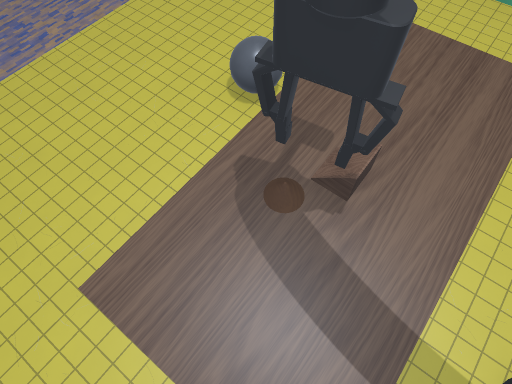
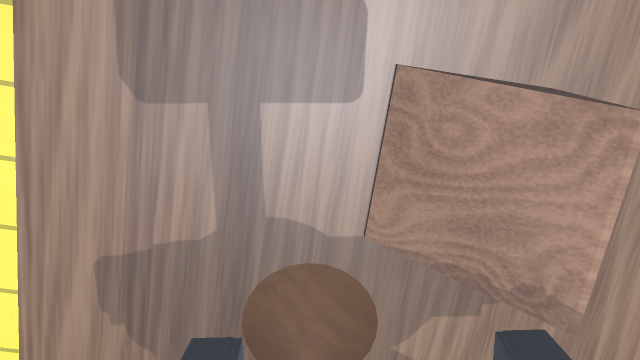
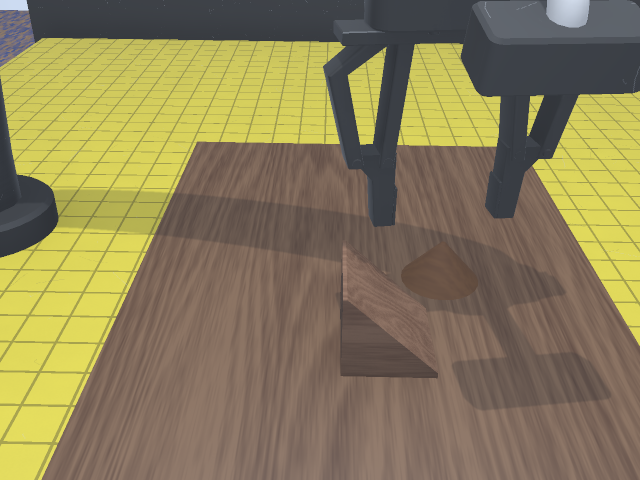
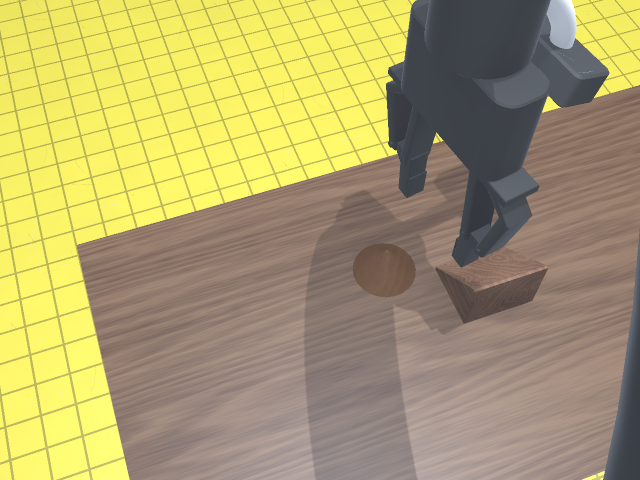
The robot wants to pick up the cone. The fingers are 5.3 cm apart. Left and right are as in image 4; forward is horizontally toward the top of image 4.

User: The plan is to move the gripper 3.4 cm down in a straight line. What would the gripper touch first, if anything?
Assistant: The wedge
